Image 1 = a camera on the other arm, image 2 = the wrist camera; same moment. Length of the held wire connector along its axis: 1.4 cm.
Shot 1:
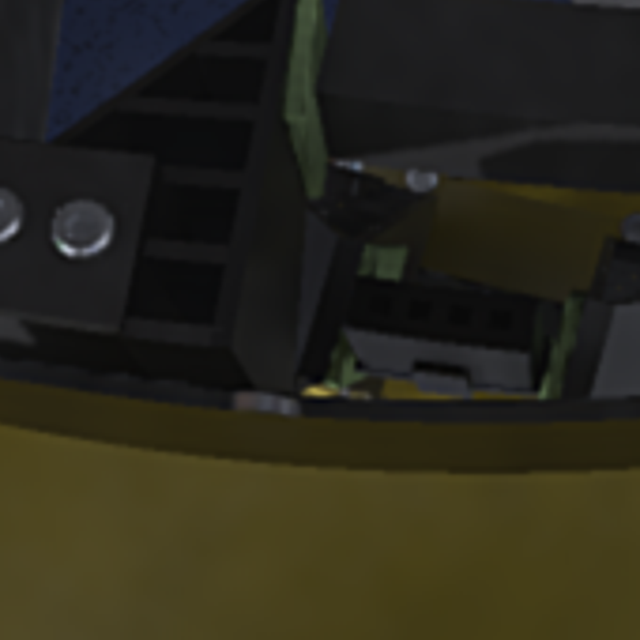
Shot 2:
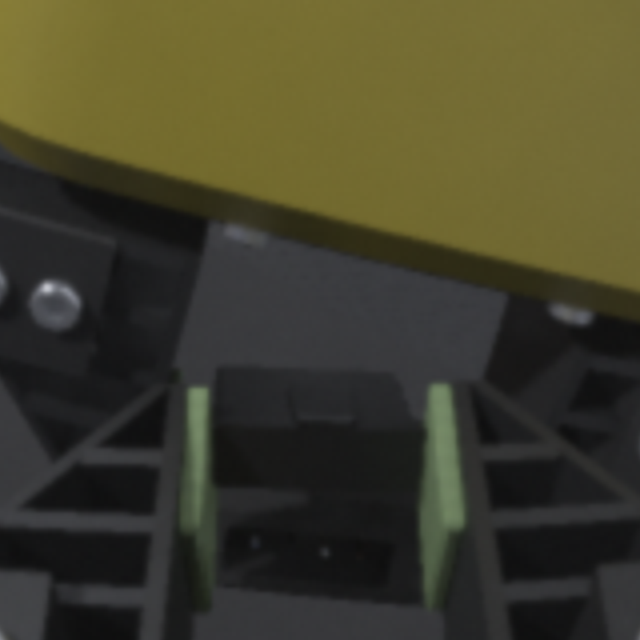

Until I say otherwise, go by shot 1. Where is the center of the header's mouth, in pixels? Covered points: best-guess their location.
(504, 133)

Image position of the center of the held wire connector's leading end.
(439, 313)

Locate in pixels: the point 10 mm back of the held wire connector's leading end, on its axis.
(450, 346)

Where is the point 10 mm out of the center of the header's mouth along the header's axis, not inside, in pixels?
(502, 174)

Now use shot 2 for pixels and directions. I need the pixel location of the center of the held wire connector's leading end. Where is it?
(304, 395)

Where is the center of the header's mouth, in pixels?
(307, 557)

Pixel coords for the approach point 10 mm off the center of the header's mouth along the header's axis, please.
(308, 607)

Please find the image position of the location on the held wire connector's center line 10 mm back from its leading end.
(315, 438)

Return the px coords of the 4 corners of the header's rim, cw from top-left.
(227, 524), (396, 542), (385, 588), (219, 570)

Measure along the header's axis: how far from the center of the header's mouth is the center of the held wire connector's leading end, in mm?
1.4 mm

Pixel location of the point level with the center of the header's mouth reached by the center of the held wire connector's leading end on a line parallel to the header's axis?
(304, 389)

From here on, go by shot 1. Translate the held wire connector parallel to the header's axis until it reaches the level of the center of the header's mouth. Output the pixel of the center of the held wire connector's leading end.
(439, 308)

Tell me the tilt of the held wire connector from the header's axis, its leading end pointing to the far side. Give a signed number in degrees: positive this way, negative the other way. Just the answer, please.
1

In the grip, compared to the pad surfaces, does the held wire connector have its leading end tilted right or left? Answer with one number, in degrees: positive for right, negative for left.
-6

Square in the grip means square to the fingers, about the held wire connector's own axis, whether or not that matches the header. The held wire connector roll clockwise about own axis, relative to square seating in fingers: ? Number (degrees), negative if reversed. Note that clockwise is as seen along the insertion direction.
6

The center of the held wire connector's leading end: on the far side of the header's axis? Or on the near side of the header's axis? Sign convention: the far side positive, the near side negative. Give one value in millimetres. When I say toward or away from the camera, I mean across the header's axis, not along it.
-21.9

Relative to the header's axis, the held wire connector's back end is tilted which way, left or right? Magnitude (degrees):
6° right

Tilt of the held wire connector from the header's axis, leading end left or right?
Left
